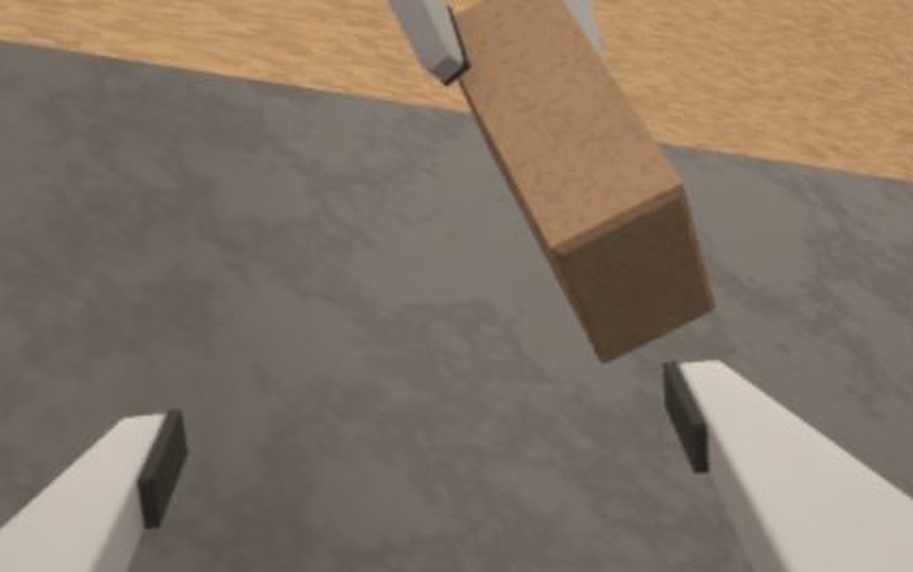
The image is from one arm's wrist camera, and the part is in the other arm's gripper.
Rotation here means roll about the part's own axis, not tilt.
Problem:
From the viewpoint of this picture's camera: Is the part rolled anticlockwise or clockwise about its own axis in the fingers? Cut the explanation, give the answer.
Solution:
Clockwise
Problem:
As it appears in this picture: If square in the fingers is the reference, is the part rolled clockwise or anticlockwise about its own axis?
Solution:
Clockwise
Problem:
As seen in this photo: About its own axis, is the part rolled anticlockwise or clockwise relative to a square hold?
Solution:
Clockwise
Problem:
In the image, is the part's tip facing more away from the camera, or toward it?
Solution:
Toward
